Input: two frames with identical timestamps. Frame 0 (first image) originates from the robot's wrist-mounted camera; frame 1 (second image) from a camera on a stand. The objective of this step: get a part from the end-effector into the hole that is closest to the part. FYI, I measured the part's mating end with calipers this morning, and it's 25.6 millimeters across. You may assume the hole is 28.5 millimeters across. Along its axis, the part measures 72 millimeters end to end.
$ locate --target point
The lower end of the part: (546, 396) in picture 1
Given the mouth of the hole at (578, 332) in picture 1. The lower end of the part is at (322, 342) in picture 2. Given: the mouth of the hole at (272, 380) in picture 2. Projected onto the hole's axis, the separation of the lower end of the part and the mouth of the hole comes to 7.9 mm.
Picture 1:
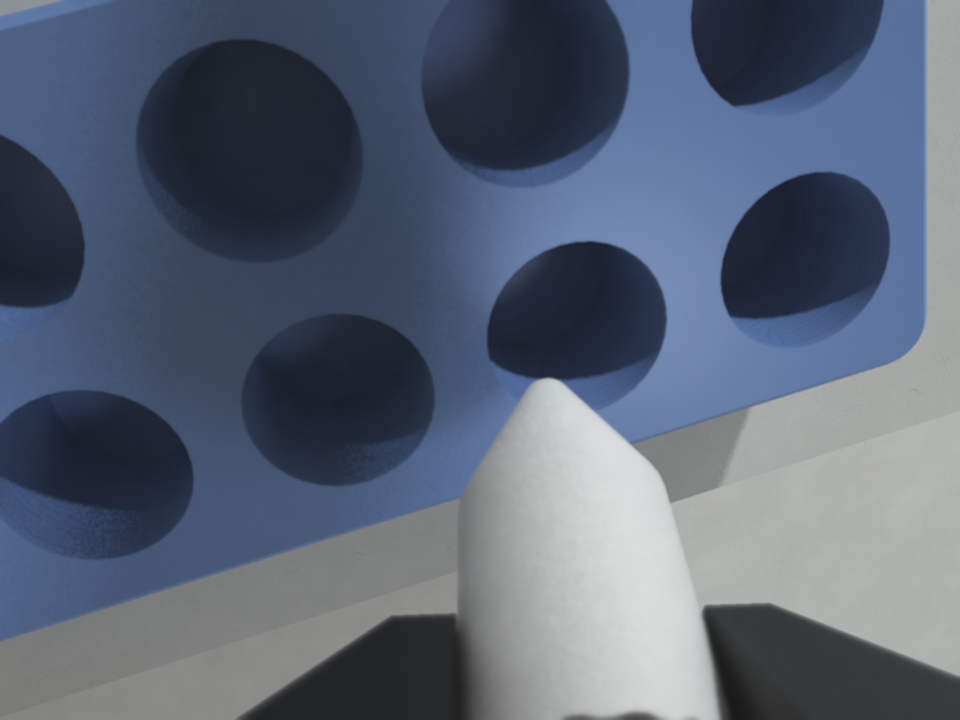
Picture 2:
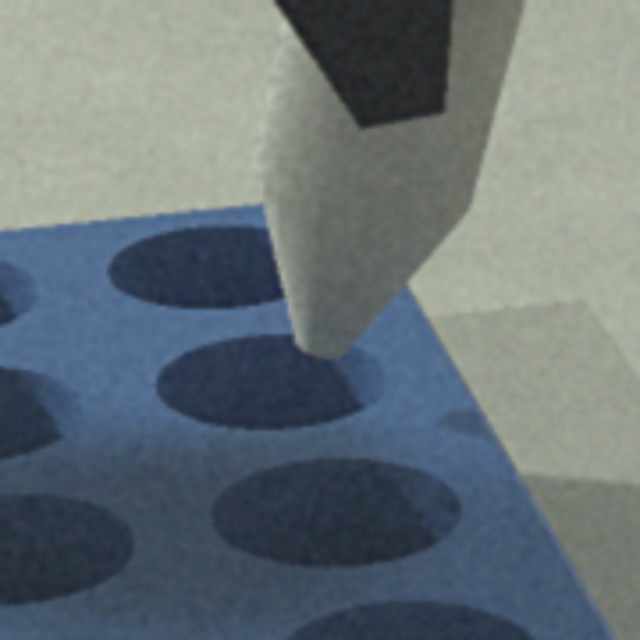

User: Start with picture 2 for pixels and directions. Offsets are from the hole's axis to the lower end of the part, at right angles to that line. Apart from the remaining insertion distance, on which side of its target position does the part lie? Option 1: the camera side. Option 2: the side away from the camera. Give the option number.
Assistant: 1
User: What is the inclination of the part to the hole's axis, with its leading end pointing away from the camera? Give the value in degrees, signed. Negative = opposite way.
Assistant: 10
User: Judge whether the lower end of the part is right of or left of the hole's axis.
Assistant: right
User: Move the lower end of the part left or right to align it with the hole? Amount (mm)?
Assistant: left, 6 mm
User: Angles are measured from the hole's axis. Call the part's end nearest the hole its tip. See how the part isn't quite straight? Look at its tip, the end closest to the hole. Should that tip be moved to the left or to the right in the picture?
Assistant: Right
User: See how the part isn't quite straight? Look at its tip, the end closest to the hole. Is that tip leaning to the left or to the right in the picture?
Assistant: Left
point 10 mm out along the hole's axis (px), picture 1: (599, 357)
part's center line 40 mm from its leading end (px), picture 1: (578, 632)
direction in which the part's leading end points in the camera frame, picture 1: [-0.02, -0.59, 0.81]
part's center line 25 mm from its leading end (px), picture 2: (366, 162)
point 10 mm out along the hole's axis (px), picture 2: (270, 304)
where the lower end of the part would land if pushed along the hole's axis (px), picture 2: (323, 404)
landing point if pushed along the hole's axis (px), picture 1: (533, 374)
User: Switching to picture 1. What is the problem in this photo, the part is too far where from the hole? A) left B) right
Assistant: A
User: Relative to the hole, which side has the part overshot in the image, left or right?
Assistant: Left
